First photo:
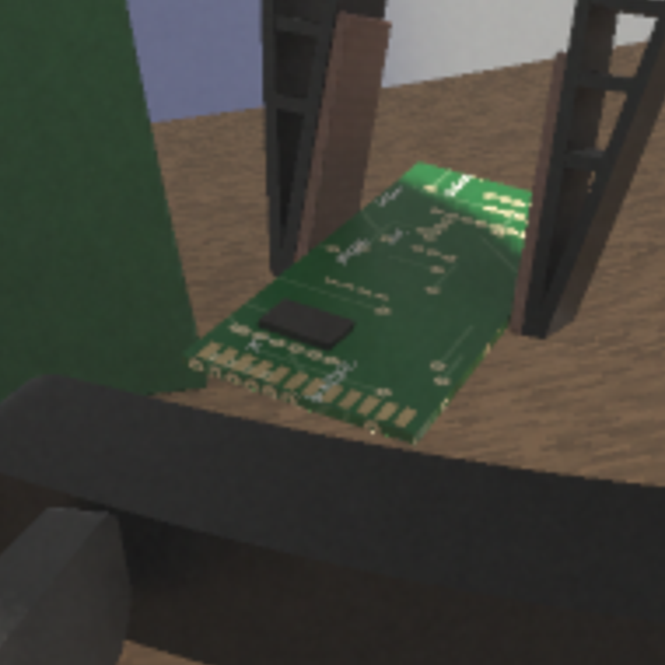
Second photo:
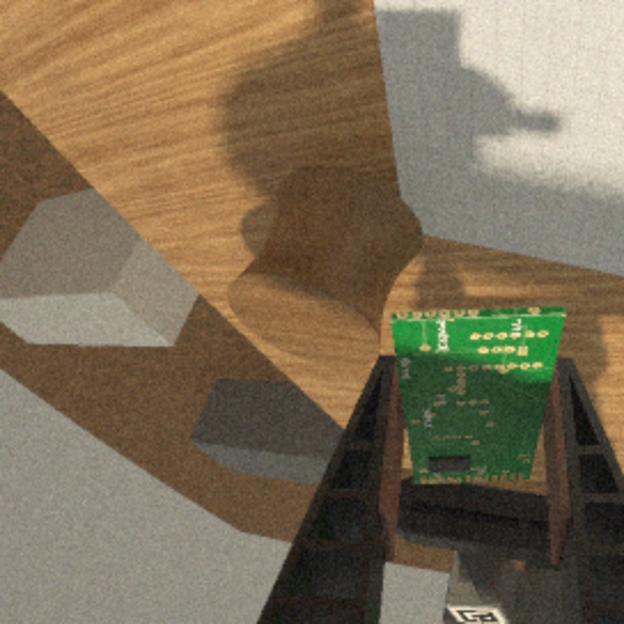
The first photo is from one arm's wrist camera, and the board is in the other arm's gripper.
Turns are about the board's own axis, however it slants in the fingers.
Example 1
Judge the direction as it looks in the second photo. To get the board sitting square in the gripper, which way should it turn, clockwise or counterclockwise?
Clockwise
